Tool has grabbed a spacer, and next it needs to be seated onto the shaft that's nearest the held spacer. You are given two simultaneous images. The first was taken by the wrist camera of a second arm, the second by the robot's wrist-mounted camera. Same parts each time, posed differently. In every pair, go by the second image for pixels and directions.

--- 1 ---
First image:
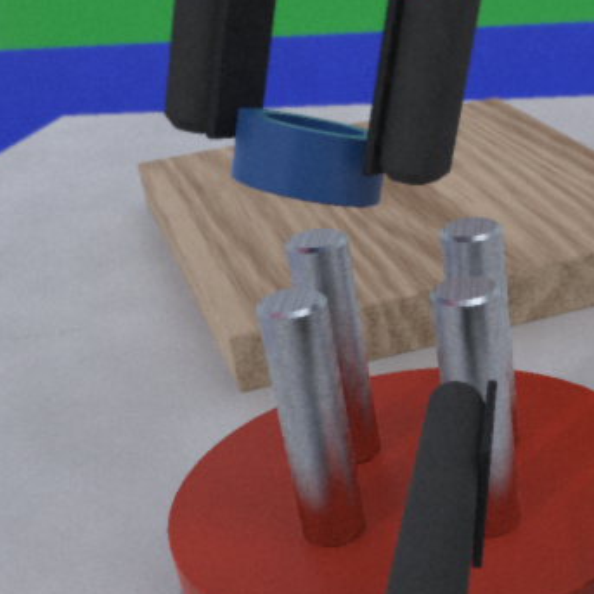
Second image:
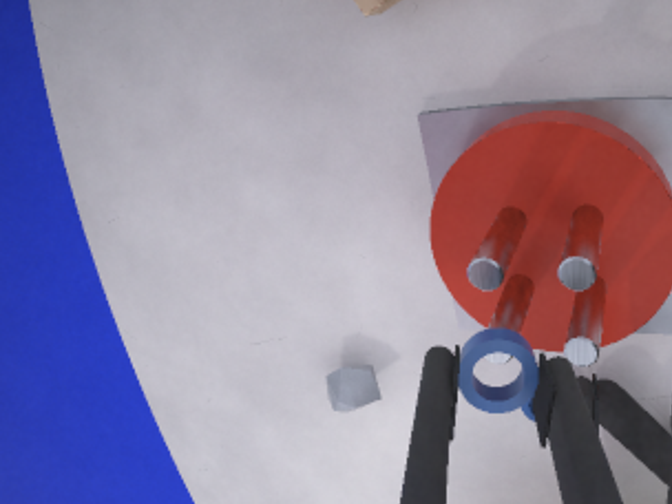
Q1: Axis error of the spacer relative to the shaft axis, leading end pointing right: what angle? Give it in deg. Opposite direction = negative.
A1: -10
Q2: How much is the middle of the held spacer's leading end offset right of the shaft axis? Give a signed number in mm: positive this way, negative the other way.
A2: 1.3
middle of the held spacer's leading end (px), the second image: (496, 363)

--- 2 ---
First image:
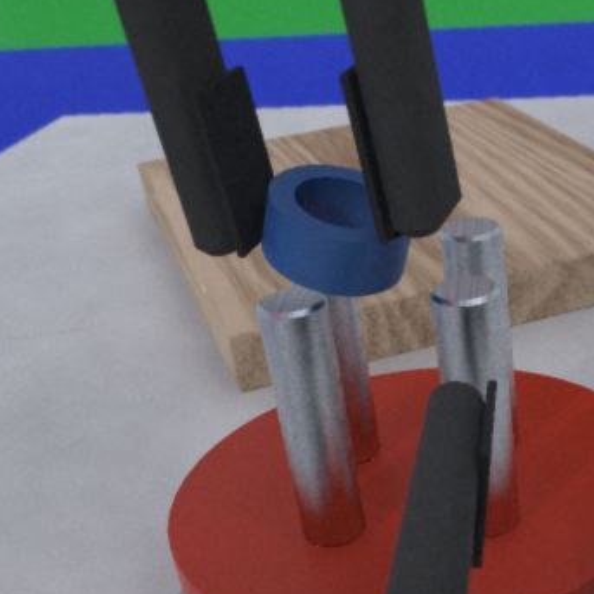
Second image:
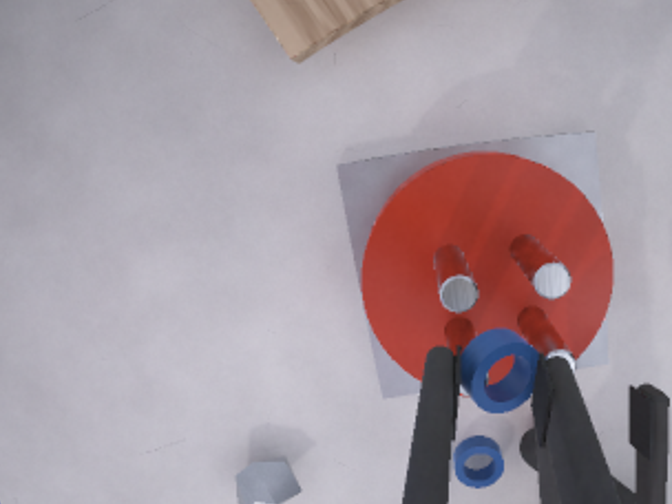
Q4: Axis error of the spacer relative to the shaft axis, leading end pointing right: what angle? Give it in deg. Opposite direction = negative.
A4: -17
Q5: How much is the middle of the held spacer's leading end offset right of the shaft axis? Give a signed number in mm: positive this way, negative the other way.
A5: 7.0
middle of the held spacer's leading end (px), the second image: (492, 362)

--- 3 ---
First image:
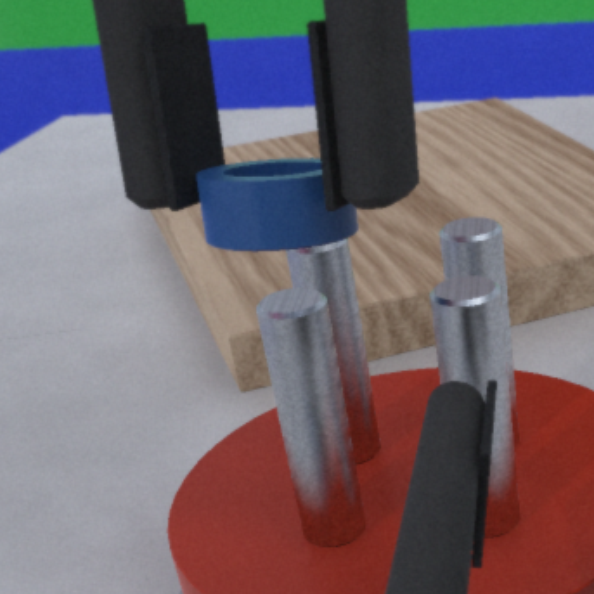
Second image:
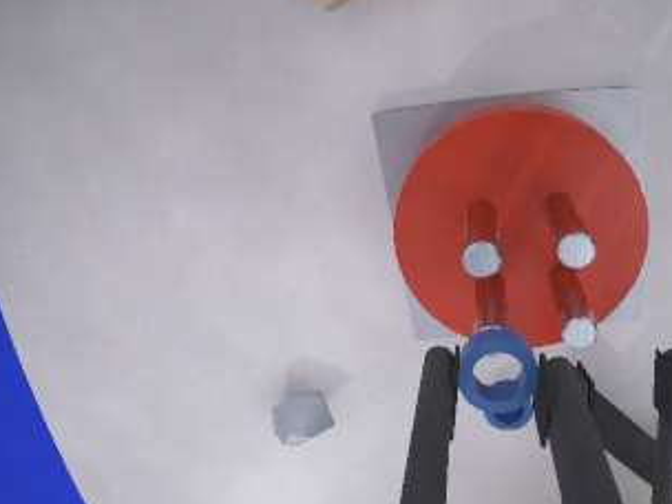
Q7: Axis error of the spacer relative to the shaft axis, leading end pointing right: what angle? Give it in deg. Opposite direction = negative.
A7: -1
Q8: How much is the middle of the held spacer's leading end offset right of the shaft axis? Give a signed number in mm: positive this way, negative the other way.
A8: 0.9
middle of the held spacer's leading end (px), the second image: (496, 363)

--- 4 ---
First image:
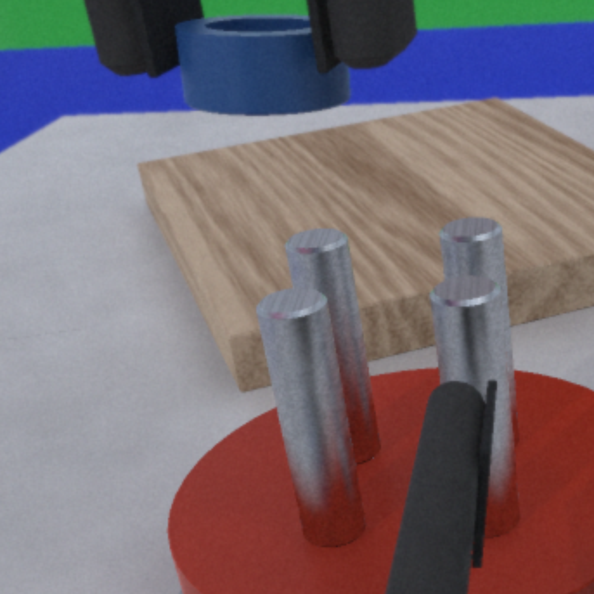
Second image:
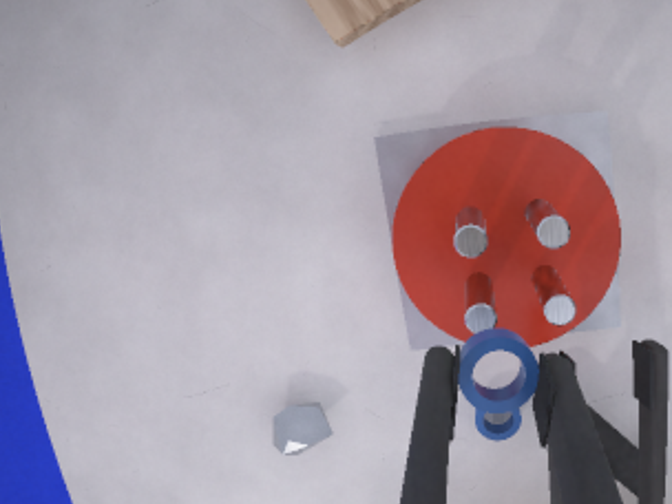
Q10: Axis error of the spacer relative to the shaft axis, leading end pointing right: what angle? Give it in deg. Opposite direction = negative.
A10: -5
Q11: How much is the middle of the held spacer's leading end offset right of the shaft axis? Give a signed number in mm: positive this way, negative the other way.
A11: 3.1
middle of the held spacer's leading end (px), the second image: (495, 364)
